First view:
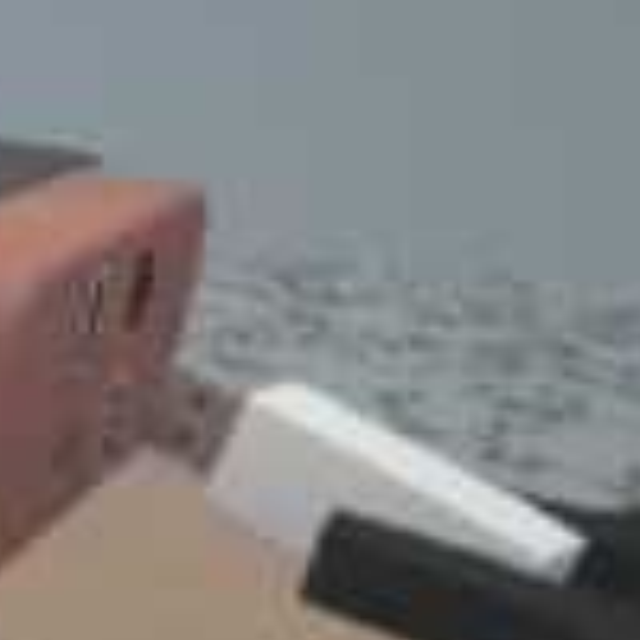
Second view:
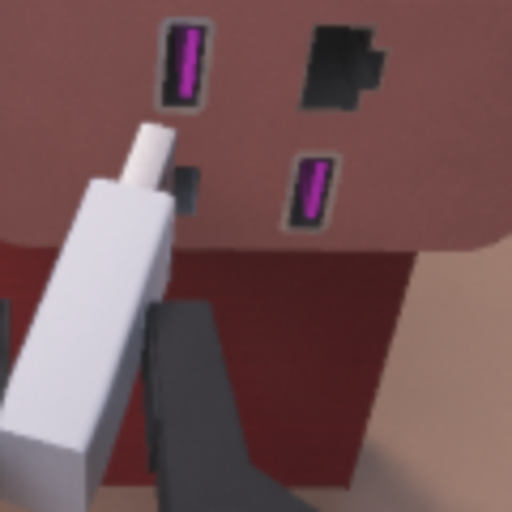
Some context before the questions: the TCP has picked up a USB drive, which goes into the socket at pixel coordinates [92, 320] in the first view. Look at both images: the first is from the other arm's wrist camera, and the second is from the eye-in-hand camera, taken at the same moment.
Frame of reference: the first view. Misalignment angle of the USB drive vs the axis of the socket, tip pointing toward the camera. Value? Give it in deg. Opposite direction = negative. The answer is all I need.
-14
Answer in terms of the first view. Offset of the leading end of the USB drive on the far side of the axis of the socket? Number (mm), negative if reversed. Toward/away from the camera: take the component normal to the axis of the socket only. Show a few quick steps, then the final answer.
The first view: tip at (164, 395), socket at (92, 320)
The second view: tip at (157, 159), socket at (183, 66)
Let g be the gap along the axis, d the offset away from the first view's camera, and s the offset downward in the first view
s ≈ 7.1 mm
In the first view it looks 10.7 mm out along the axis: 0.97 g + 0.26 d = 10.7
In the second view it looks -4.9 mm across the axis (right is positive): 0.87 d - 0.5 s = -4.9
Solving: g = 11.4 mm, d = -1.6 mm
=> -1.6
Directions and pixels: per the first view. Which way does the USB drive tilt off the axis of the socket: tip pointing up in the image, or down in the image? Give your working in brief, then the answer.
Tip at (164, 395)
20 mm back along its center line: (306, 476)
If it were straight, that would be at (336, 439)
The difference has a component of 42.5 px down in the image
At about 8.42 px/mm, that's 42.5 / 8.42 = 5.0 mm
Its tail end leans asin(5.0 / 20) = 14° that way, so its tip points up in the image
=> up
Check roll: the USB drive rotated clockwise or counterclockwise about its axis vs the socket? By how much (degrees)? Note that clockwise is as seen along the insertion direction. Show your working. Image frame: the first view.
Across its tip, its midline runs from (146, 435) to (182, 354)
Matched to the socket, that would run from (146, 435) to (182, 354)
So it's rolled about 0°
=> 0 degrees
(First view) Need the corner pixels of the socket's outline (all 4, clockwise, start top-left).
(95, 279), (107, 272), (89, 360), (77, 368)
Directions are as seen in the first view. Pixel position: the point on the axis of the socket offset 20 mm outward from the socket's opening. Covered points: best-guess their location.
(253, 359)
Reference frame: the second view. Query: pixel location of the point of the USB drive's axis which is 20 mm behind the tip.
(112, 280)
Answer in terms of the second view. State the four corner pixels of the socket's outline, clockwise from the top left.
(168, 24), (207, 24), (197, 107), (160, 106)
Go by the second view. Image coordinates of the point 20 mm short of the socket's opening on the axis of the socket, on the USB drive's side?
(197, 159)
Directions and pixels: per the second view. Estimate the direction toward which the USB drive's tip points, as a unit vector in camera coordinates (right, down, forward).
[0.31, -0.74, 0.60]
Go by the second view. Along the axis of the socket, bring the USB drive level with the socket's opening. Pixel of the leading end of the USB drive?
(151, 107)
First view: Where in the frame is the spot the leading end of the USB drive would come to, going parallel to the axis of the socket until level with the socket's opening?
(74, 371)
